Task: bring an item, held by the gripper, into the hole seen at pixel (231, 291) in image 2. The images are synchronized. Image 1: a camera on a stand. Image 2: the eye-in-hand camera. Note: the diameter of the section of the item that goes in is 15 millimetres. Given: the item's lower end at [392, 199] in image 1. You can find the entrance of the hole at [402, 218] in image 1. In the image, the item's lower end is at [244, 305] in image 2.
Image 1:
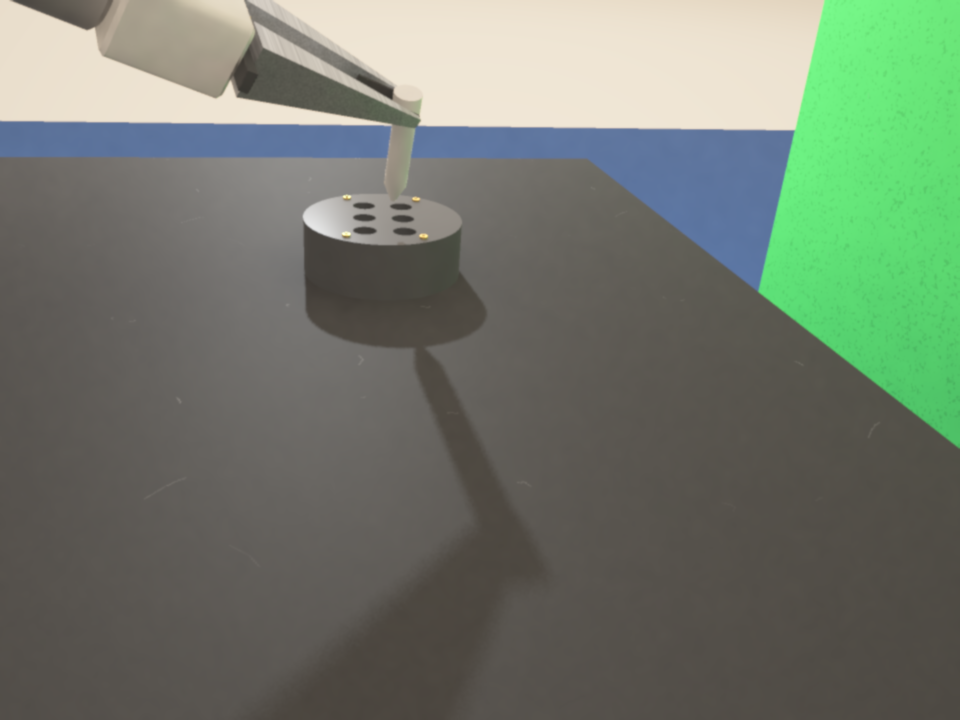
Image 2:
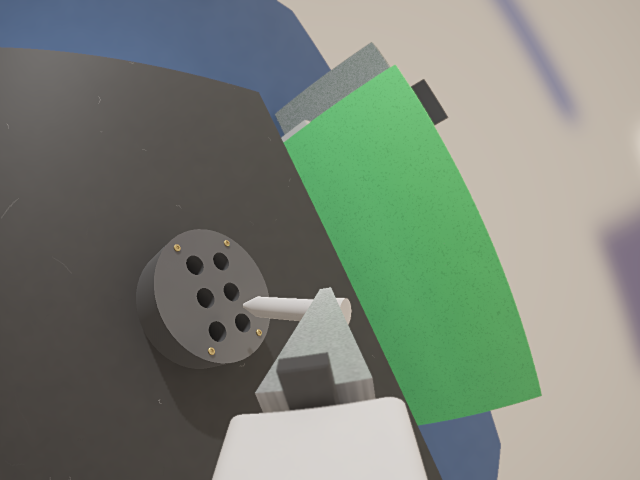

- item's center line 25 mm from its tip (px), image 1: [397, 169]
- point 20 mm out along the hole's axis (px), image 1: [403, 191]
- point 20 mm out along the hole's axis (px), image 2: [246, 284]
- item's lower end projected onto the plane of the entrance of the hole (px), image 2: [230, 311]
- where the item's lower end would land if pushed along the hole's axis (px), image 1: [392, 225]

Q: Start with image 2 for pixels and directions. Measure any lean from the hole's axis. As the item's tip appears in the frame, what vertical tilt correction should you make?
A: Tip tilted down

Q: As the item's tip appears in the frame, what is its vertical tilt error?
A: Tip tilted up

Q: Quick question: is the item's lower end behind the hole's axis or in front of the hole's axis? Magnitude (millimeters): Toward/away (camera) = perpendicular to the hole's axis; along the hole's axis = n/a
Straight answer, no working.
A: 10.1 mm in front

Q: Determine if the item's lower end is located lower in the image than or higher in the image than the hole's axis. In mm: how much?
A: 14.0 mm lower

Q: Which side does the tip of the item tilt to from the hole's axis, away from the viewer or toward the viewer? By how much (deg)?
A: 1.6° toward
